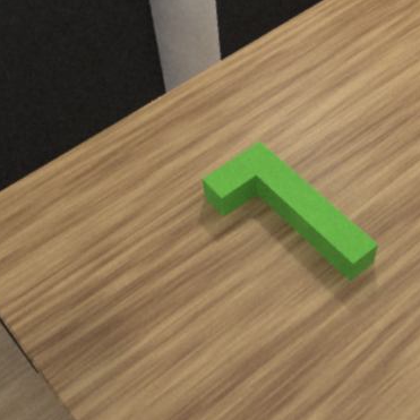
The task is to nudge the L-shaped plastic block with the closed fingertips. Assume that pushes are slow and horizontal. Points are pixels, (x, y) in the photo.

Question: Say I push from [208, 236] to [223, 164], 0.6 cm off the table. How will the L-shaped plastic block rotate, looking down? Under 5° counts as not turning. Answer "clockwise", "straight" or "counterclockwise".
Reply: clockwise
